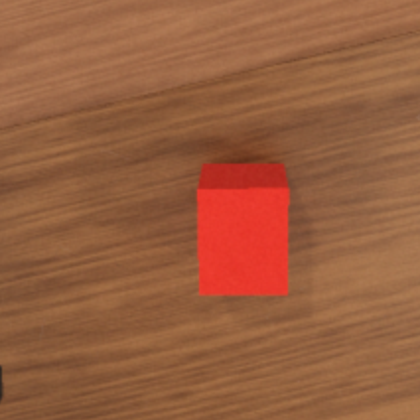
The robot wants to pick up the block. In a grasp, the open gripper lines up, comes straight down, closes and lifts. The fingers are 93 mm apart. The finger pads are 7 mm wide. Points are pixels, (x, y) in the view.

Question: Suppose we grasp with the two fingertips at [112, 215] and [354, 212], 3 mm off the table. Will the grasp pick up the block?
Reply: Yes.
